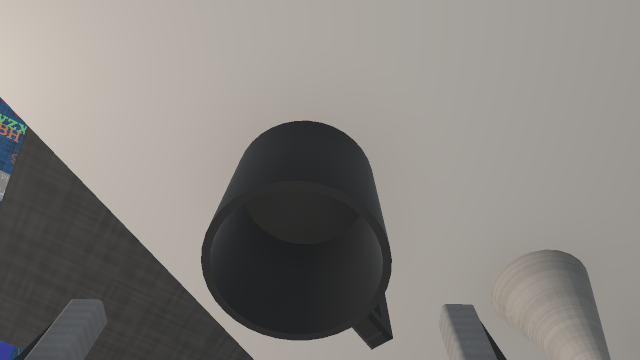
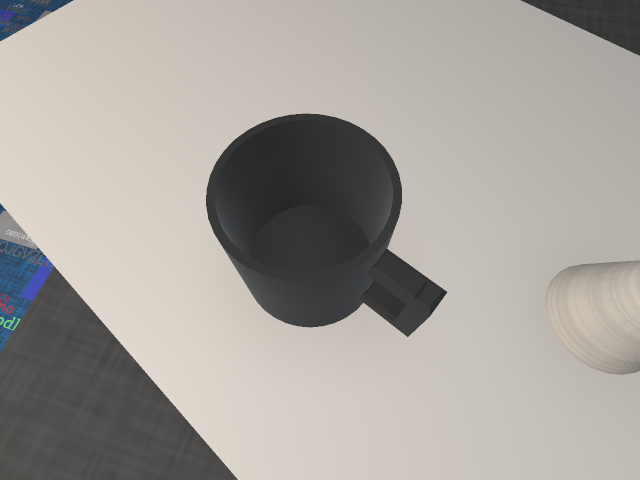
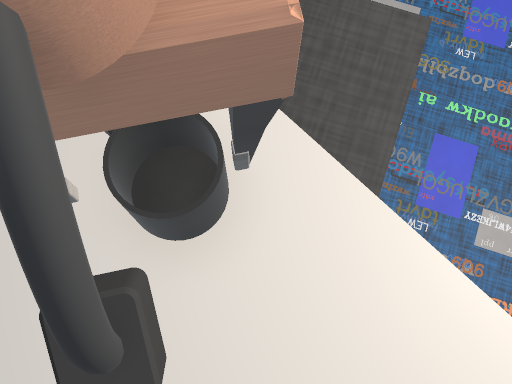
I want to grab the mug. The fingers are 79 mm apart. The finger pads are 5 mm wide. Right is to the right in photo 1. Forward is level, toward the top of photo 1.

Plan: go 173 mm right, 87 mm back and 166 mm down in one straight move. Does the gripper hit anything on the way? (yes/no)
yes
